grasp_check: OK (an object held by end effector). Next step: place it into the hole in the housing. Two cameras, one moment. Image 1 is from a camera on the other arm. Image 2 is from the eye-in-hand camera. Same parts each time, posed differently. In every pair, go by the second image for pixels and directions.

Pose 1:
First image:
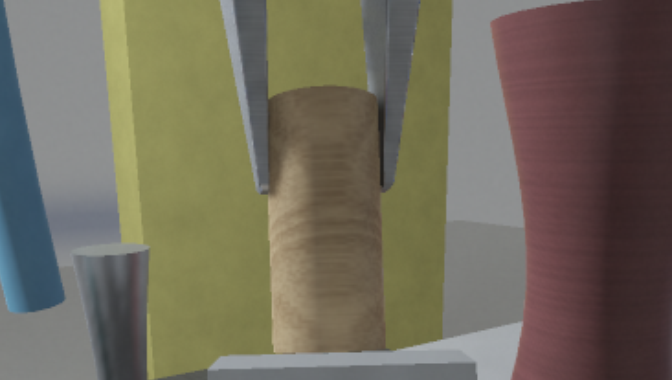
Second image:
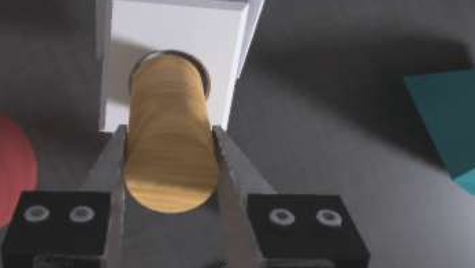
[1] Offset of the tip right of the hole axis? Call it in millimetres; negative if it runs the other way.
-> -0.9

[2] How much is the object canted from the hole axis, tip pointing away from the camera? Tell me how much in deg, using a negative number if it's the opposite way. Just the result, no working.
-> 3

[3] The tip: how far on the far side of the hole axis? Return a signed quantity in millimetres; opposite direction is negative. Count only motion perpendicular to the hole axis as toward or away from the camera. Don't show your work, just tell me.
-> -0.1
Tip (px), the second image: [166, 87]
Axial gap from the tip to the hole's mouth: 0.8 mm

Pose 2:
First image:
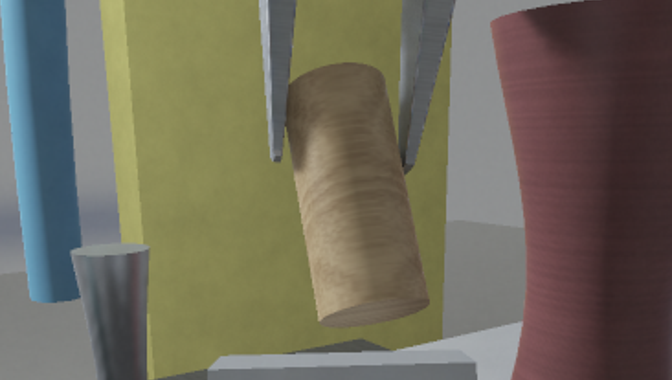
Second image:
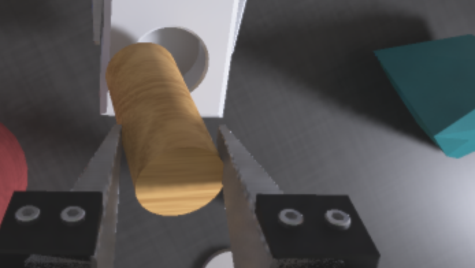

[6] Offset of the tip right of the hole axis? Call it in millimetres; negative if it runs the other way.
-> -10.8

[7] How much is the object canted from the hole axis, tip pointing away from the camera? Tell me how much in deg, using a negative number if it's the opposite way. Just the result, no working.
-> -11

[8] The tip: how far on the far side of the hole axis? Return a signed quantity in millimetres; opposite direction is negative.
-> -3.3
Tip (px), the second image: [140, 73]
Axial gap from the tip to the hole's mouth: 8.7 mm

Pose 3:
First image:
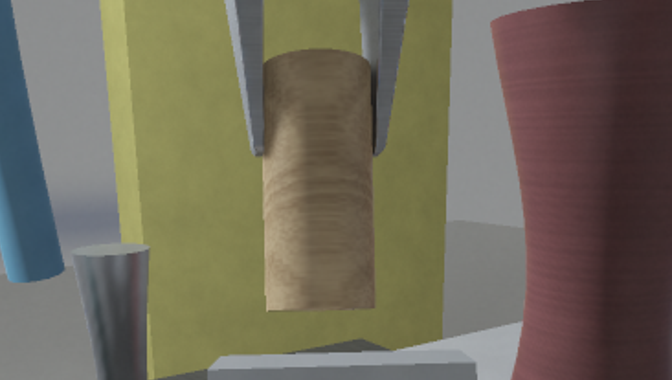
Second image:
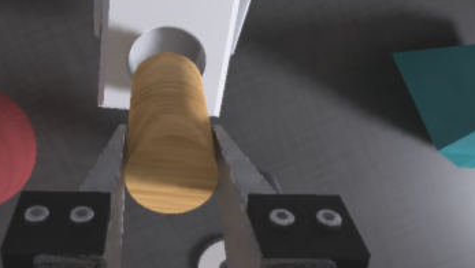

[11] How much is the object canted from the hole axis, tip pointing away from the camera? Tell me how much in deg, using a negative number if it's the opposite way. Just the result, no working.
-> 3

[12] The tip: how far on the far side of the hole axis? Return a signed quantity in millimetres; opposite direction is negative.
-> 3.8
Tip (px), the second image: [166, 84]
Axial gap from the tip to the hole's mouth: 10.1 mm

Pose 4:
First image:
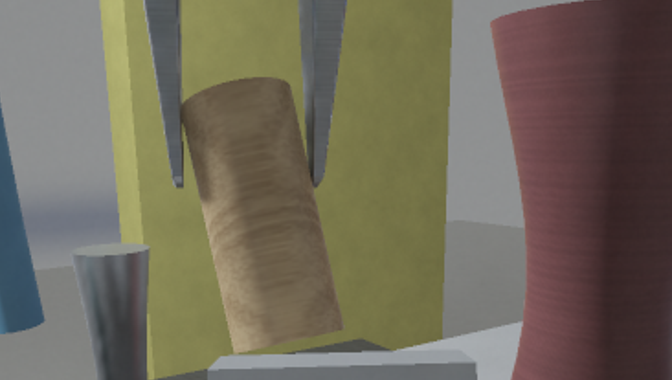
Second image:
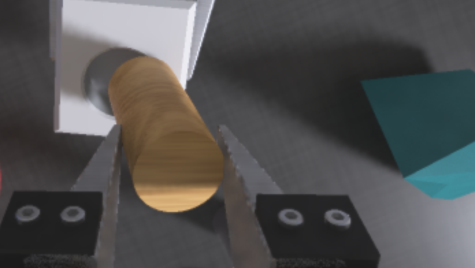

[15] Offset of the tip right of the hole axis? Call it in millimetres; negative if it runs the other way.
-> 7.9

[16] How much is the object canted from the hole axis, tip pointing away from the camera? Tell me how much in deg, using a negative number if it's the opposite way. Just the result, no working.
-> 2
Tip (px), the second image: [143, 89]
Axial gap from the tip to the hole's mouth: 3.0 mm

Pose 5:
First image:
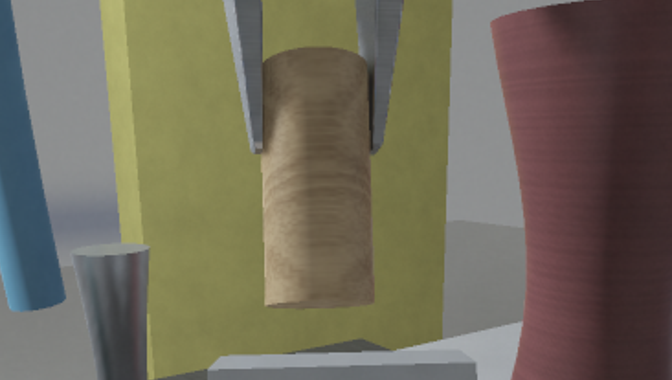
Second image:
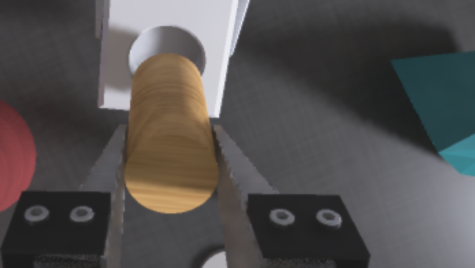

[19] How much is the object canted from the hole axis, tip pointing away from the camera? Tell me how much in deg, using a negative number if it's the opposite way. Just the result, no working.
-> 0

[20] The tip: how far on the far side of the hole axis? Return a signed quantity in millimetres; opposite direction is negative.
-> 4.3
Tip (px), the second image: [166, 85]
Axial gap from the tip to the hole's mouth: 11.3 mm
